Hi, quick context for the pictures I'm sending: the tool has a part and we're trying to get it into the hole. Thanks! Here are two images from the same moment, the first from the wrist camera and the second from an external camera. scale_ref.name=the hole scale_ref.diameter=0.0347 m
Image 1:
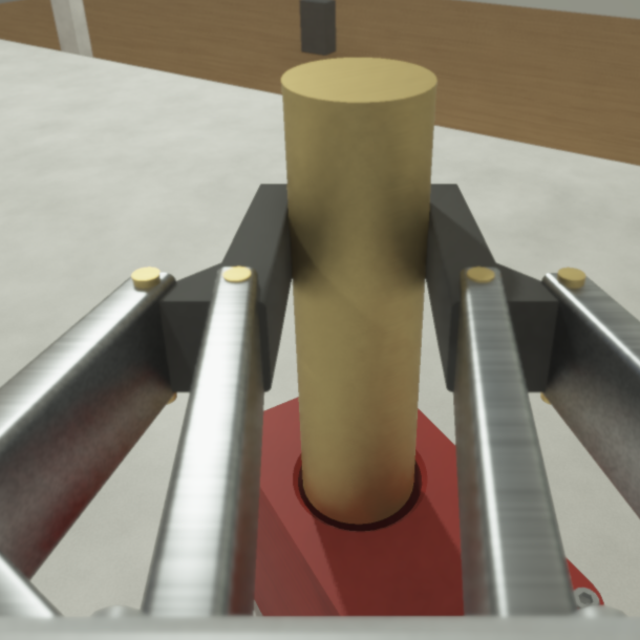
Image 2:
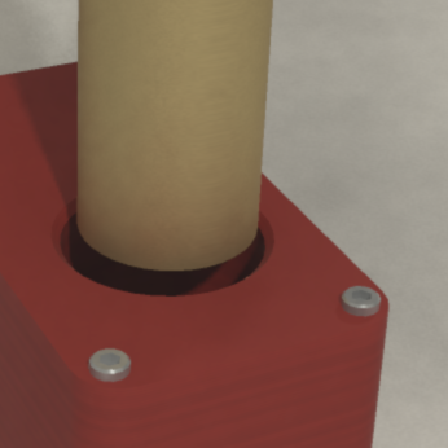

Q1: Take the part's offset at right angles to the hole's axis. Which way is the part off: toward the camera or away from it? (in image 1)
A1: Toward the camera, 2.0 mm.
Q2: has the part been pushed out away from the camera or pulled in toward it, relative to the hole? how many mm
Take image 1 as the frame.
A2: pulled in toward the camera, 2.0 mm
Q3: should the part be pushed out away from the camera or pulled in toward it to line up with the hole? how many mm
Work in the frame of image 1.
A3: pushed out away from the camera, 2.0 mm
